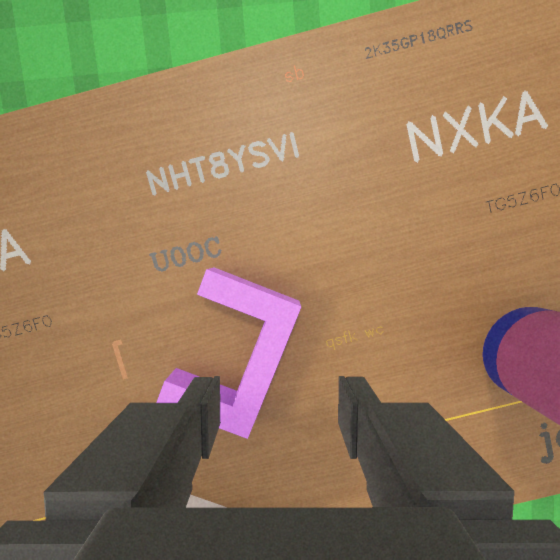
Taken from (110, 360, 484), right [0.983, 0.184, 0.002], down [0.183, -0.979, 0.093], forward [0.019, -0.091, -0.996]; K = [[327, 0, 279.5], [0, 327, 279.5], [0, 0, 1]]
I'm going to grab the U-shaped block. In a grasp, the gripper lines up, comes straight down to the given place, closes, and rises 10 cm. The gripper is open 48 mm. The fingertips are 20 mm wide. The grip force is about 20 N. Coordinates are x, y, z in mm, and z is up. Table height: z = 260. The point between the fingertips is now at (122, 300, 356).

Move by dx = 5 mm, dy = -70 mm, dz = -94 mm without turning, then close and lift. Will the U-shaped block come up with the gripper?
No.
